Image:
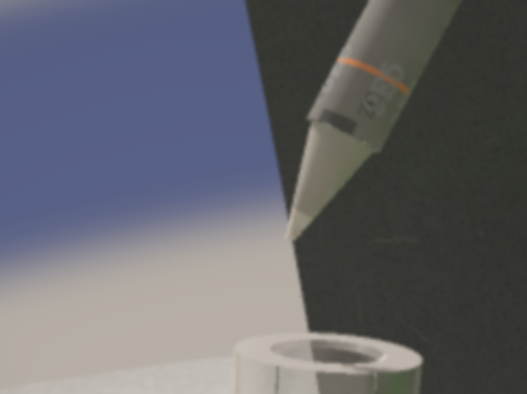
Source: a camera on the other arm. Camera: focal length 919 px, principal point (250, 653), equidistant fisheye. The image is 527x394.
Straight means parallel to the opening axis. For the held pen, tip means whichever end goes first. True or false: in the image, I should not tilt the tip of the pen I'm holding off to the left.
True

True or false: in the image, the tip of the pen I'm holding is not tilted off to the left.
False

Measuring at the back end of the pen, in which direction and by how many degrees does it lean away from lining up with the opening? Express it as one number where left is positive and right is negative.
-23°

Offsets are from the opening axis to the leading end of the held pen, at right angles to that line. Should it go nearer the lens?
No

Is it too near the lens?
Yes

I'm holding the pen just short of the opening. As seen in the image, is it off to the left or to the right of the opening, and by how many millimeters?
To the left, 4 mm

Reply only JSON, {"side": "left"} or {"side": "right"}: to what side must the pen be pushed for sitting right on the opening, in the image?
{"side": "right"}

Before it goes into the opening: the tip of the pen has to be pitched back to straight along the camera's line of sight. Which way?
Away from the lens

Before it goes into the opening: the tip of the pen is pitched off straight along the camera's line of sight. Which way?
Toward the lens
